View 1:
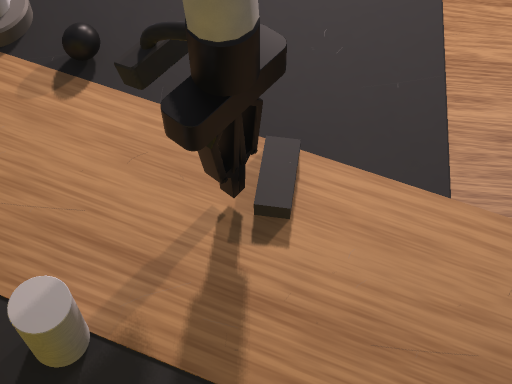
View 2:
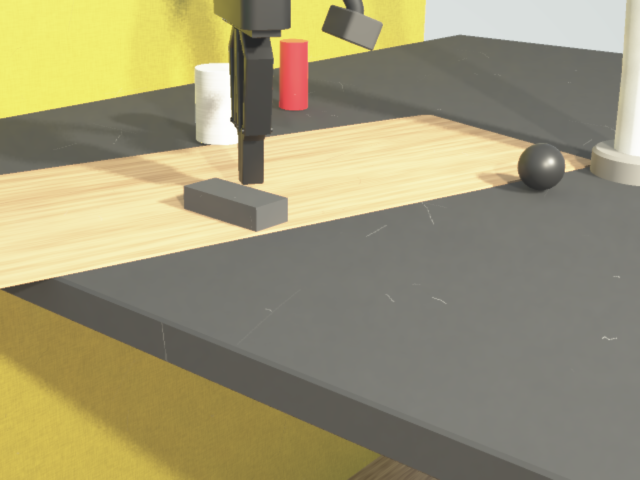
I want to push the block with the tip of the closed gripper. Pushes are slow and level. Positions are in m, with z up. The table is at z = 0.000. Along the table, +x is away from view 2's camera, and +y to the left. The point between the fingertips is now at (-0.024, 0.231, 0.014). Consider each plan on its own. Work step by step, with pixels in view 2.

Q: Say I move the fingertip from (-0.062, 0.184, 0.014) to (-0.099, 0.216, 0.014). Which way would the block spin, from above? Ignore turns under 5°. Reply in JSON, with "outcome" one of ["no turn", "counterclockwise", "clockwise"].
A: Center of mass: (235, 203)
Path: (308, 197) to (264, 210)
Looking along the push, its line passes 0.038 m left of the center of mass.
Pushing on the left turns it clockwise.
Answer: {"outcome": "clockwise"}

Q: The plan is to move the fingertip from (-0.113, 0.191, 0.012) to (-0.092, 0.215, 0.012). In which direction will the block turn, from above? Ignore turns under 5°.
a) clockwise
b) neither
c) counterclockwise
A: Center of mass: (235, 203)
Path: (298, 218) to (266, 209)
Looking along the push, its line passes 0.001 m left of the center of mass.
That leaves almost no lever to turn it.
Answer: b

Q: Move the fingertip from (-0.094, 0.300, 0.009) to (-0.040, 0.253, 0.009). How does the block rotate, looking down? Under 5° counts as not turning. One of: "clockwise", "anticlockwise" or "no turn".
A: Center of mass: (235, 203)
Path: (152, 213) to (222, 193)
Looking along the push, its line passes 0.028 m left of the center of mass.
Pushing on the left turns it clockwise.
Answer: clockwise

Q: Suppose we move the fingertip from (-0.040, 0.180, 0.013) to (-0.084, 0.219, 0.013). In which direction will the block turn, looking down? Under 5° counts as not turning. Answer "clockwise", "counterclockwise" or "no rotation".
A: Center of mass: (235, 203)
Path: (313, 189) to (261, 205)
Looking along the push, its line passes 0.026 m left of the center of mass.
Pushing on the left turns it clockwise.
Answer: clockwise

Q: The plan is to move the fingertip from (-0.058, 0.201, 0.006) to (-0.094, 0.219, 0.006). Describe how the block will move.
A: Center of mass: (235, 203)
Path: (286, 204) to (260, 218)
Looking along the push, its line passes 0.030 m left of the center of mass.
Pushing on the left turns it clockwise.
Answer: It slides, and turns clockwise by about 35° (seen from above).
